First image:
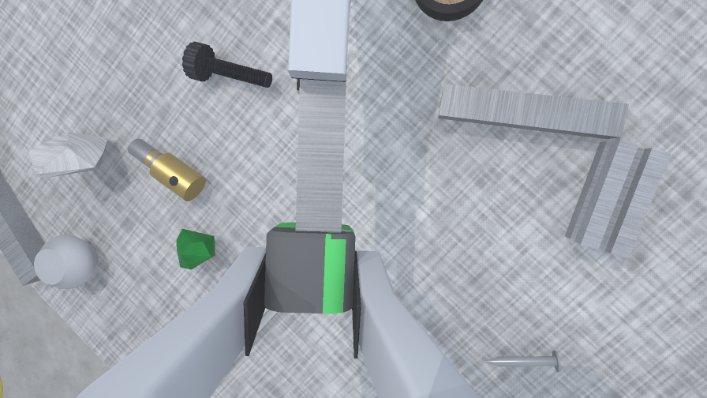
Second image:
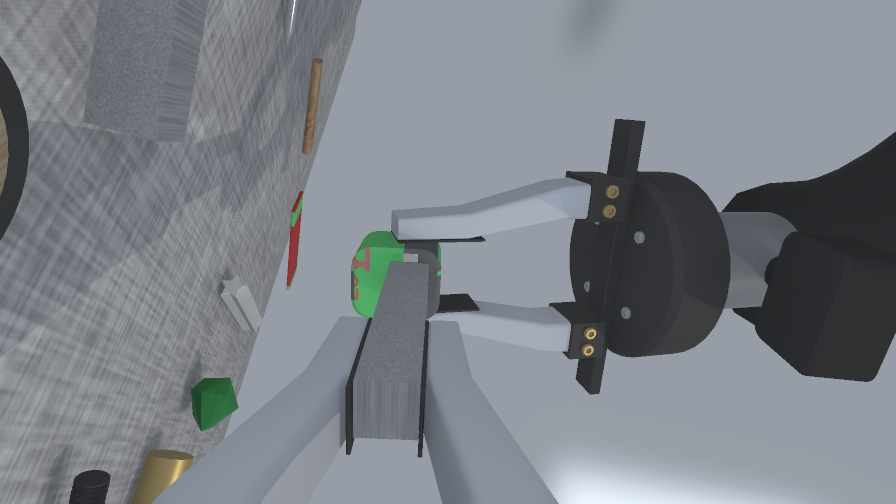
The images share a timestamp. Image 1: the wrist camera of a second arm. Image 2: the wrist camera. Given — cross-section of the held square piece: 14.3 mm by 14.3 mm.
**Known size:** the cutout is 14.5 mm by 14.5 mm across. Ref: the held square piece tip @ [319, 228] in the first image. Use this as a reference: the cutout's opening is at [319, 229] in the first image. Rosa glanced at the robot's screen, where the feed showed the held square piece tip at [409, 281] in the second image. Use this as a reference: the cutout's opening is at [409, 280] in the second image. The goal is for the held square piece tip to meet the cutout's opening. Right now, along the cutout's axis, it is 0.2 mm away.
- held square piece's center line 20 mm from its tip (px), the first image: [321, 168]
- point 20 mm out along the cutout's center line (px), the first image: [321, 169]
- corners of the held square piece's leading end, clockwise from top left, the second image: [390, 261], [429, 263], [427, 299], [389, 298]
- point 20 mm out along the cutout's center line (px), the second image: [405, 302]
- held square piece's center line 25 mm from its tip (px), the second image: [404, 309]
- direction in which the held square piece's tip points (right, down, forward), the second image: [-0.01, -0.30, 0.95]
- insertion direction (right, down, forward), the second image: [-0.02, -0.30, 0.96]
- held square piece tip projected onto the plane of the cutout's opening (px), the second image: [409, 280]
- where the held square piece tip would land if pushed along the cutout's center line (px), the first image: [319, 229]
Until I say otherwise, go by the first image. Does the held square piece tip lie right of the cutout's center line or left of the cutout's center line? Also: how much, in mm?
0 mm
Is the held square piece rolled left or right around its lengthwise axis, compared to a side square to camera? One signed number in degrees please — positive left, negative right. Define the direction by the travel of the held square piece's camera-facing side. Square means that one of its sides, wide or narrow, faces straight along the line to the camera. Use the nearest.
3
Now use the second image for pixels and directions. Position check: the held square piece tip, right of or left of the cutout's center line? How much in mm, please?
0 mm
